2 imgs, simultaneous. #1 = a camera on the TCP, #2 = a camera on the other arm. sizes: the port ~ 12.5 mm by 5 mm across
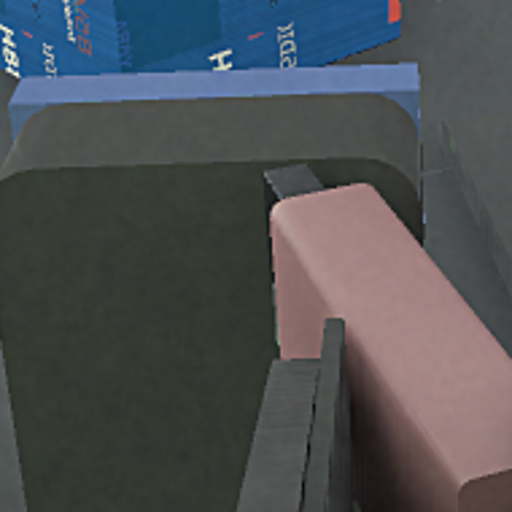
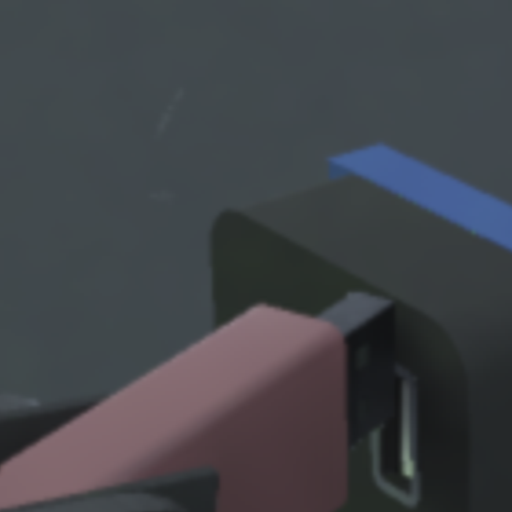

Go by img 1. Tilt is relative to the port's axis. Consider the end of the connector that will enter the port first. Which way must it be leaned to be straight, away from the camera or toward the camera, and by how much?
Toward the camera, 4°
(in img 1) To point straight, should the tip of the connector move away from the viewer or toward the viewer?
toward
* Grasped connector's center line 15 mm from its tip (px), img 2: [283, 418]
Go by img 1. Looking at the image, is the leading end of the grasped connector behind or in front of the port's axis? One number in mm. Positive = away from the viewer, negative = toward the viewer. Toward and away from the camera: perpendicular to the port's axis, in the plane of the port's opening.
-7.6
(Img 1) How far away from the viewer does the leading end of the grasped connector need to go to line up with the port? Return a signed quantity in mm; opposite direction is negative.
7.6
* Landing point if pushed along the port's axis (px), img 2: [383, 350]
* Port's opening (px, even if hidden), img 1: [309, 288]
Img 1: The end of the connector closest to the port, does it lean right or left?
It leans left.
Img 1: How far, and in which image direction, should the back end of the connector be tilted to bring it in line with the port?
20° to the left
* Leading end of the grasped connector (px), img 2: [376, 353]
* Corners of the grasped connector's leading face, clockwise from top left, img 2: [355, 290], [395, 300], [397, 415], [357, 403]
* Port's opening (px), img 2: [394, 430]
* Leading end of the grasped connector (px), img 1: [288, 222]
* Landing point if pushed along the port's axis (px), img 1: [289, 217]
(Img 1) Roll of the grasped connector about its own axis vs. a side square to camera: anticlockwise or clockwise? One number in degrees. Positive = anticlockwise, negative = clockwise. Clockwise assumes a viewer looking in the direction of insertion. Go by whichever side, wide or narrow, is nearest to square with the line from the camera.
-26
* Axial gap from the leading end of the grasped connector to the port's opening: 0.9 mm
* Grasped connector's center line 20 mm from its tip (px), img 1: [356, 322]
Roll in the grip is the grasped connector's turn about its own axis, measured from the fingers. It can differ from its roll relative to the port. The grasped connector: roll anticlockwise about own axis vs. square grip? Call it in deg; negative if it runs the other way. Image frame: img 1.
0
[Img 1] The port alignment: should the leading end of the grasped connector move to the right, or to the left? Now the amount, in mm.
Right, 2.7 mm
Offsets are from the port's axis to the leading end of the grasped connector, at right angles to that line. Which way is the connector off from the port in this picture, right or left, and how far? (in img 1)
Left, 2.7 mm
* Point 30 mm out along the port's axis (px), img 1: [291, 478]
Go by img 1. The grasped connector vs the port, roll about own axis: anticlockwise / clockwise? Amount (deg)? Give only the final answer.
0°
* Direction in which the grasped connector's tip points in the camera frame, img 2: [0.46, -0.33, 0.82]
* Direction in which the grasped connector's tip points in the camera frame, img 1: [-0.35, -0.34, 0.87]
